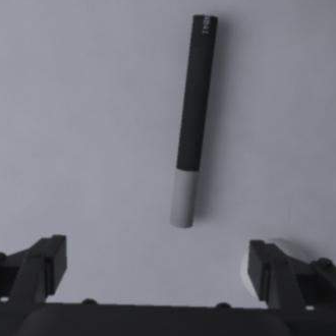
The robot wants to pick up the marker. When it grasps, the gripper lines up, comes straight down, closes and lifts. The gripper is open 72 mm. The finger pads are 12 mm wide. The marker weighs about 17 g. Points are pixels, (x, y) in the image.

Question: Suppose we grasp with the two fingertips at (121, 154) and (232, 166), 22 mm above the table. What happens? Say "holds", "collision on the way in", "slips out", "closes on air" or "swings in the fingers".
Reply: closes on air
